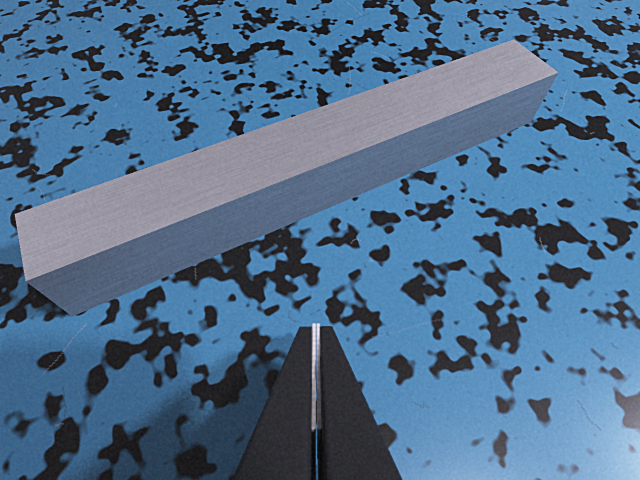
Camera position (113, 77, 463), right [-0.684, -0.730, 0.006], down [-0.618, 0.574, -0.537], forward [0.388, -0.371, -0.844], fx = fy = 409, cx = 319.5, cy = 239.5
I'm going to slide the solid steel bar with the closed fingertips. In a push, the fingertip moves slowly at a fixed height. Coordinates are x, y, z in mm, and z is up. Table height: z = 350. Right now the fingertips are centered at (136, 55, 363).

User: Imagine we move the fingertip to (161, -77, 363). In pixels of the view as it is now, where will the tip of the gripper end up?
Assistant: (520, 74)

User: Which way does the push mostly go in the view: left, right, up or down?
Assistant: up

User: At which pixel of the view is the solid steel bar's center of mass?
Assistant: (323, 159)

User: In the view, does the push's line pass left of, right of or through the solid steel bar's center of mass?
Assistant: Right of it

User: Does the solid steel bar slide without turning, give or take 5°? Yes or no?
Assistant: No

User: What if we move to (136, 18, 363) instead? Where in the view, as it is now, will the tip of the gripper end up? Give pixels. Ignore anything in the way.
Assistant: (413, 258)

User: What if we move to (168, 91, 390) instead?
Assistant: (67, 310)

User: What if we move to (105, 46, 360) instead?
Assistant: (434, 420)
